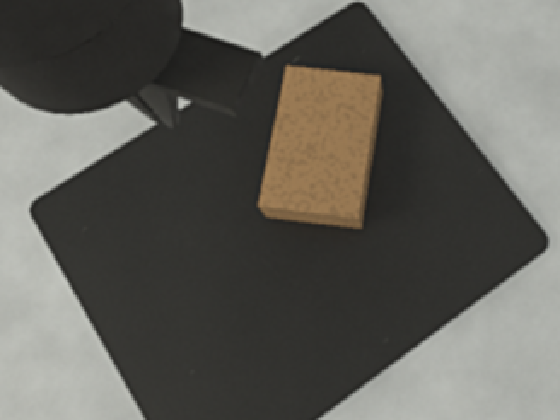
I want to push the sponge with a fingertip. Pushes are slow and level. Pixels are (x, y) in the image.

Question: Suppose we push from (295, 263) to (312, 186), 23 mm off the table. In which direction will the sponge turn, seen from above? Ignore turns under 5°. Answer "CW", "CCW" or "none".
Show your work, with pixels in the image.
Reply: In the image, it goes mostly up.
The center of mass is at (323, 146). Projected to the push's height, it's at (321, 141).
The push's line passes through the center of mass.
Pushing up, through the center of mass, slides it with almost no turn.
Answer: none
